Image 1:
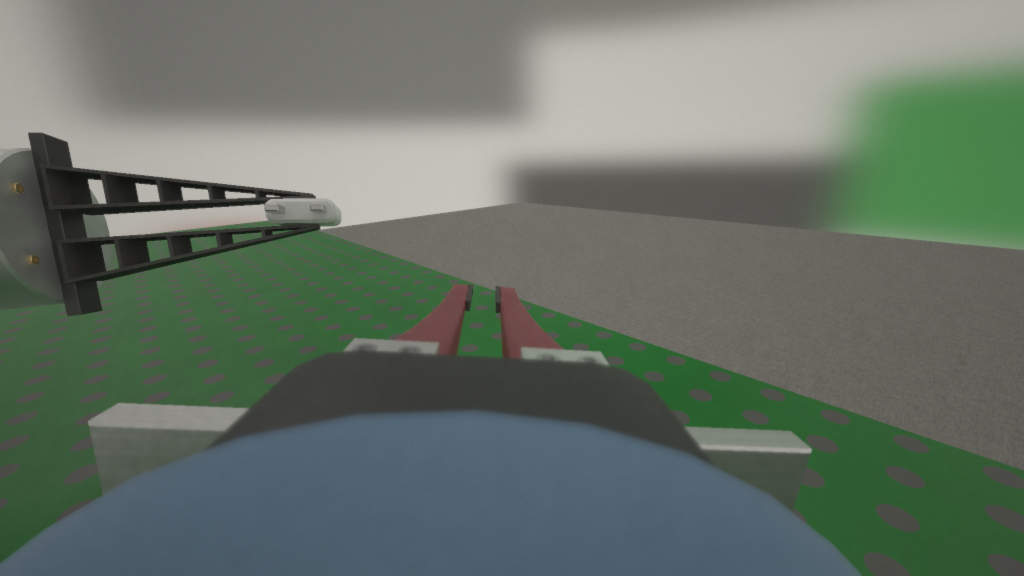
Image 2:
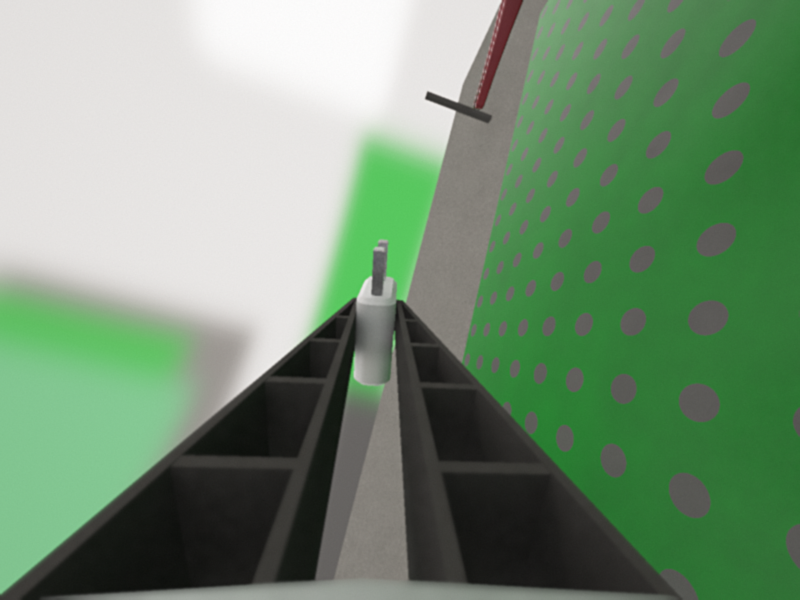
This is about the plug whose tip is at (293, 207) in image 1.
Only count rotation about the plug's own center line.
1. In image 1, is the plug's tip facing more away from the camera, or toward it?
toward

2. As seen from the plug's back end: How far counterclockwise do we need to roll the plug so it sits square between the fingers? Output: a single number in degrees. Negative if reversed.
-3.1
